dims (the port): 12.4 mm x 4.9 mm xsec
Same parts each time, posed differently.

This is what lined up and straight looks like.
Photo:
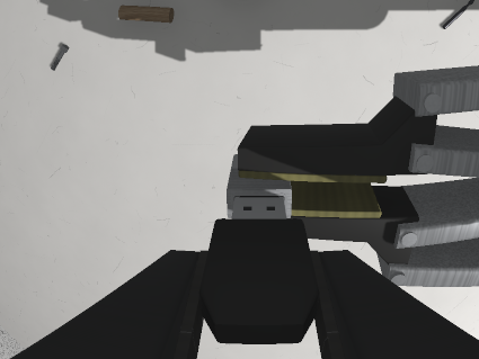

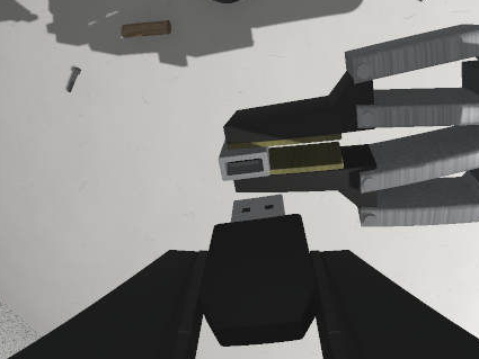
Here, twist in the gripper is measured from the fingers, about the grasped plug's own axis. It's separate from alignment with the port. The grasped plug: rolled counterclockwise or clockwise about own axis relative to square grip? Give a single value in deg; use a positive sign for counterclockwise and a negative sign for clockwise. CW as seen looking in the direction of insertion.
9
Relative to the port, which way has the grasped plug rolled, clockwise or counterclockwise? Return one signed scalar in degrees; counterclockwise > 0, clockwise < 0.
1
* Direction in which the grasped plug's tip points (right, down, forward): [0.00, -0.21, 0.98]

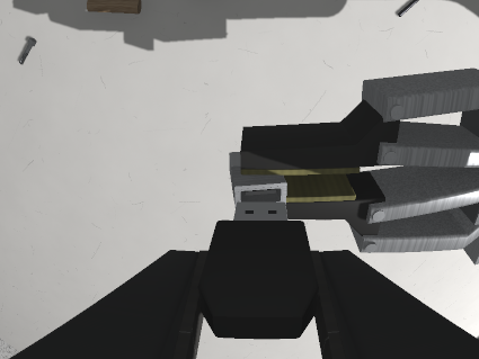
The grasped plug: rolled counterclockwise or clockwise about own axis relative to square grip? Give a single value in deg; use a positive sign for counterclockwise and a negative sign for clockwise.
0
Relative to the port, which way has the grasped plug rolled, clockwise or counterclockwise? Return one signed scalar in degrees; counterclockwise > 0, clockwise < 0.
0
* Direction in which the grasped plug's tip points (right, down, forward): [0.02, -0.14, 0.99]

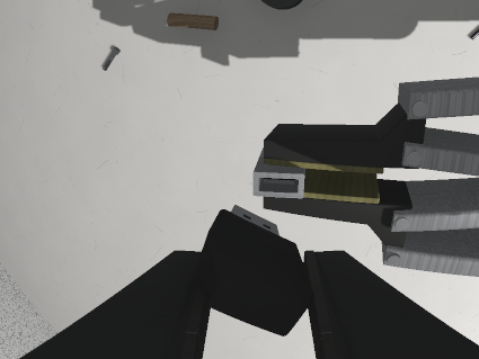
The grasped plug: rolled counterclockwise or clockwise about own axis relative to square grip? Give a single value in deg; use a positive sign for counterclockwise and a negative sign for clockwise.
-28
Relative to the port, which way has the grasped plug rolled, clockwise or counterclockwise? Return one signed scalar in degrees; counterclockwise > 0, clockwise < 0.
-27
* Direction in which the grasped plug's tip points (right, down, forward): [-0.03, 0.02, 1.00]

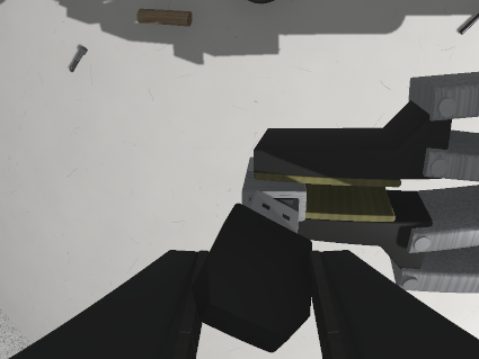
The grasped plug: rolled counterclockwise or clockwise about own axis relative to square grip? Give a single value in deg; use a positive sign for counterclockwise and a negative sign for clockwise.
-28
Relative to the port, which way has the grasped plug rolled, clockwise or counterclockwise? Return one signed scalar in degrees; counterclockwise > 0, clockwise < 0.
-28
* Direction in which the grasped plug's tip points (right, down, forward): [0.15, -0.18, 0.97]

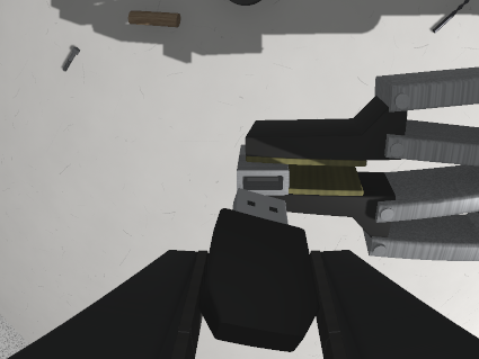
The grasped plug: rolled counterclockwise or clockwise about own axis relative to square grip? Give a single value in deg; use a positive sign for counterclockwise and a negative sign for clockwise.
-18
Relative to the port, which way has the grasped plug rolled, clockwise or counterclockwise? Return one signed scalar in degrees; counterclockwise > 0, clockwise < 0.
-18
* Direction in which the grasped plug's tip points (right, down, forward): [0.00, -0.26, 0.96]
